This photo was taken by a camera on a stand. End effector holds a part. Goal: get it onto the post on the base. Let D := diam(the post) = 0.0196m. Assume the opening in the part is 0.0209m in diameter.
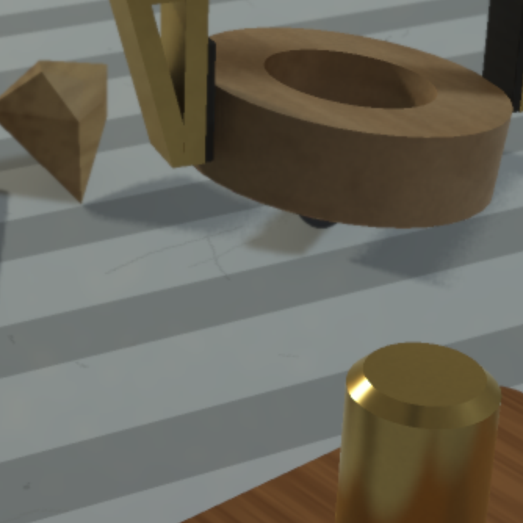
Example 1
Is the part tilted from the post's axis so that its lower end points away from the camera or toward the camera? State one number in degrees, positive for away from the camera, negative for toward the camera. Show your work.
If it were straight, the part would be seen about 66° from end-on
It's seen about 70° from end-on
Its tail end leans 70 - 66 = 4° away from the camera, so its lower end points toward the camera
Answer: -4

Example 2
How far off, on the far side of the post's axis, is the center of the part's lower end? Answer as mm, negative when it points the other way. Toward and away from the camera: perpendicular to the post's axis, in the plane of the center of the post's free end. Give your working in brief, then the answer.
Lower end at (333, 163), post at (424, 373)
Gap along the axis ≈ 27.8 mm
Pushed straight on, it lands at (319, 359)
Its miss has a component of 2.4 px away from the camera
Scale that way ≈ 4.01 px/mm
Offset = 2.4 / 4.01 = 0.6 mm
Answer: 0.6

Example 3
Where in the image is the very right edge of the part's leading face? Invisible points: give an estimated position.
(492, 193)

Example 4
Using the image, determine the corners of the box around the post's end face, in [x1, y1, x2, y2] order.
[363, 342, 486, 406]

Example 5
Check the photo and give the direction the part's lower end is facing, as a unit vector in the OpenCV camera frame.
[-0.13, 0.92, 0.36]

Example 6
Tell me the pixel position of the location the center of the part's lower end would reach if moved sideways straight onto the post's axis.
(444, 174)

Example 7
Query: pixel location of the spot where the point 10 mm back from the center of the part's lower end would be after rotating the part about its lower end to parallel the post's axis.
(338, 87)
